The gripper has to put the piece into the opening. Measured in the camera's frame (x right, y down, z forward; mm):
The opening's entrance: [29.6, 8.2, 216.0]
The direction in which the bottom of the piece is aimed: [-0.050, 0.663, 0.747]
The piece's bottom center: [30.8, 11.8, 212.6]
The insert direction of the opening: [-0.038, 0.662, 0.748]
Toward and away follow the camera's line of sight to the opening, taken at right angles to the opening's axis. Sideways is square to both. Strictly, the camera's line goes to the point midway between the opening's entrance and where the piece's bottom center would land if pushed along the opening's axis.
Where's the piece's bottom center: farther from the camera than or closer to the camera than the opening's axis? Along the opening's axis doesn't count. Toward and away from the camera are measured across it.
closer
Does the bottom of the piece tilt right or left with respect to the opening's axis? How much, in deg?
left, 1 degree
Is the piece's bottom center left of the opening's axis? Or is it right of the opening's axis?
right
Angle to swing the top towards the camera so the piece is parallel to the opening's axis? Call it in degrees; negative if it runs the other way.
0
